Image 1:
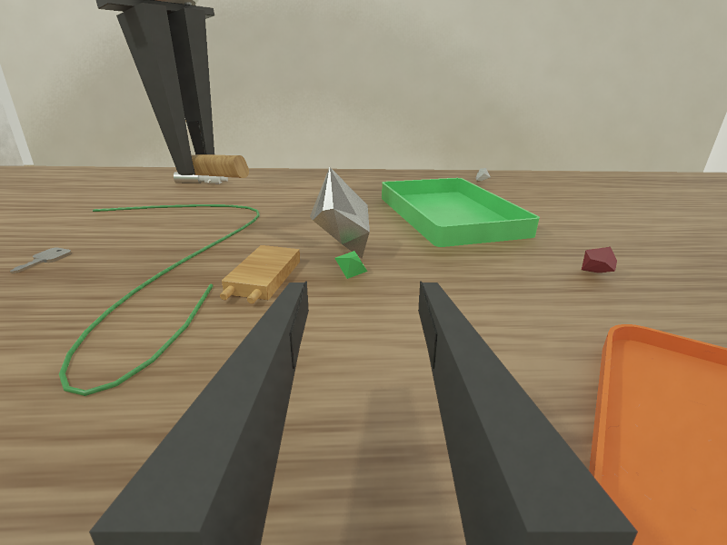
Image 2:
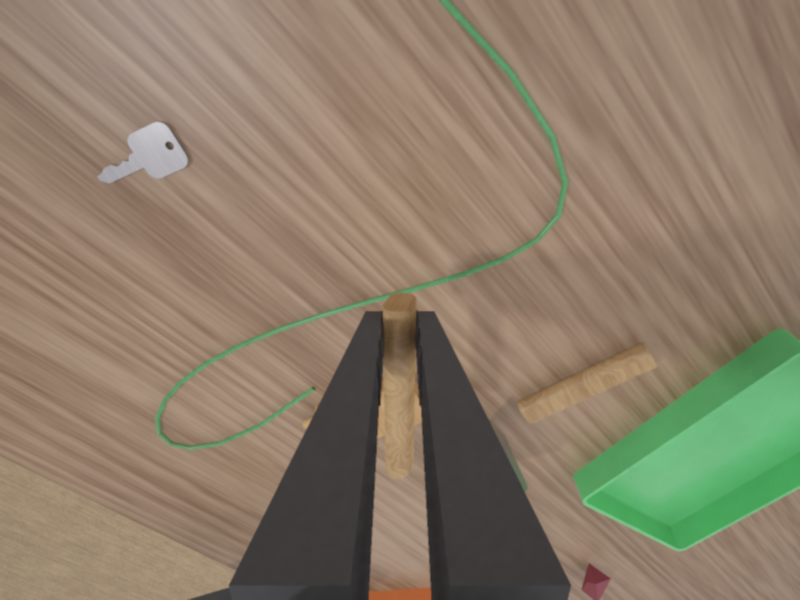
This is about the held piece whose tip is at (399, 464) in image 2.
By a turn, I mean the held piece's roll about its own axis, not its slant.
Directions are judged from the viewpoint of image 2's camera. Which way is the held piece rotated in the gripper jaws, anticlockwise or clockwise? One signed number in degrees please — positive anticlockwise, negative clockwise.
-15
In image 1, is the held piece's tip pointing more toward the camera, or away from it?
toward
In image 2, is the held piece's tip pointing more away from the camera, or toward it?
away
